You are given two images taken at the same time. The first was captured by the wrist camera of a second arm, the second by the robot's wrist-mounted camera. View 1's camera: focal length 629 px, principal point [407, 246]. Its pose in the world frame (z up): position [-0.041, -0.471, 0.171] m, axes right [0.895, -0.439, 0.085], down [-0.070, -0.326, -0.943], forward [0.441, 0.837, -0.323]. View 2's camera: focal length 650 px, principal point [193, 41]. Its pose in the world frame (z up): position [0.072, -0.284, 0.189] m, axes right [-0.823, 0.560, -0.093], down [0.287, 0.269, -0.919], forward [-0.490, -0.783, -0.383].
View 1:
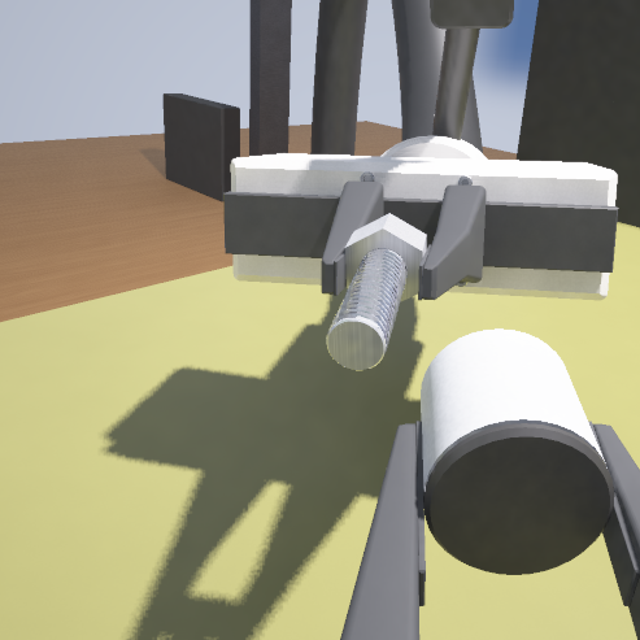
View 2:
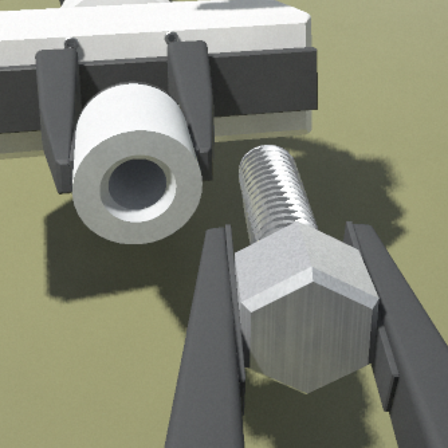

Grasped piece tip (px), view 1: [355, 345]
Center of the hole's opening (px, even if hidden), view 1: [494, 394]
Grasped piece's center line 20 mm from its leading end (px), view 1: [373, 297]
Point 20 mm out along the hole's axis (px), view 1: [482, 339]
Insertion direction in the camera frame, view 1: [0.00, 0.38, -0.93]
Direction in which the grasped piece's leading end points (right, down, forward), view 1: [-0.12, 0.39, -0.91]
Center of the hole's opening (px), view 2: [138, 189]
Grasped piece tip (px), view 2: [266, 169]
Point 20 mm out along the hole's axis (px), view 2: [144, 246]
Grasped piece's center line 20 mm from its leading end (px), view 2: [281, 226]
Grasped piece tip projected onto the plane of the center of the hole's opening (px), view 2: [258, 153]
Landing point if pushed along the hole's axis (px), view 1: [352, 366]

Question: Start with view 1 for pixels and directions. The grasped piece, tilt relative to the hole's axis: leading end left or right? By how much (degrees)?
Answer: 7 deg left

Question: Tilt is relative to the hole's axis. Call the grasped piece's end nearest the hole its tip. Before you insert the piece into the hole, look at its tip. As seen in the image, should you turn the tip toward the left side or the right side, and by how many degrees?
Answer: The right side, 7 degrees

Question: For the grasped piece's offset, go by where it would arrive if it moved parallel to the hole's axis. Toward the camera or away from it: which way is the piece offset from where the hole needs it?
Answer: Toward
